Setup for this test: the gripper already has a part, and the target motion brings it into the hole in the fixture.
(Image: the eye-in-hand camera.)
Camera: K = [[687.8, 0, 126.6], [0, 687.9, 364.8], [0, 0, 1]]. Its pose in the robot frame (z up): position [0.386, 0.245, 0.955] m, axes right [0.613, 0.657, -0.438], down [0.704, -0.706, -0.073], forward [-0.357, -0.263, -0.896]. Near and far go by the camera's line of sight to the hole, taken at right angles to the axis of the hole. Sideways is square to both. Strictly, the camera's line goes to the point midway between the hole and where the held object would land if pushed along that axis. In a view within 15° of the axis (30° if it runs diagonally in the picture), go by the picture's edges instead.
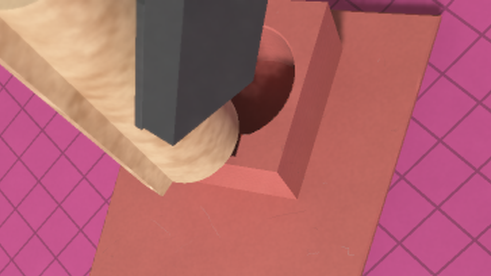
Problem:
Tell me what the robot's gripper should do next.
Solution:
Tilt the part's upper end 2 degrees left and 3 degrees away from the camera, pivoting on its tip. Roll it 19 degrees counterclockwise, as seen from its upper end. Move the part 0.0115 m right and 0.0029 m away from the camera. Then slide it straight in.

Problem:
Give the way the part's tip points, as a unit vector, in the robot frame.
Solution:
[-0.06, -0.03, -1.00]

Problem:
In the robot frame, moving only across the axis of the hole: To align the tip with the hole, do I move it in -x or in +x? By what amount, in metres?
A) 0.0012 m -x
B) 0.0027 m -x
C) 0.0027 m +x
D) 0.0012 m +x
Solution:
A

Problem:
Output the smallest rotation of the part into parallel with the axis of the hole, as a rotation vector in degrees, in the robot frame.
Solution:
[2, -4, 0]

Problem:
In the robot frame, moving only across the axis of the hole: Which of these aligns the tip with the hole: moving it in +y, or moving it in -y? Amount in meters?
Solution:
0.0118 m +y
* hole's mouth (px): [237, 81]
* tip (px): [189, 133]
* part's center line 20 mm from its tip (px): [149, 84]
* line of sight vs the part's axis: 27 degrees
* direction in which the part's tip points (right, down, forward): [0.37, 0.05, 0.93]
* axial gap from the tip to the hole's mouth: 0.0026 m
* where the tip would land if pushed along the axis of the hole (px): [195, 139]
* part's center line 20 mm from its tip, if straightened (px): [141, 82]
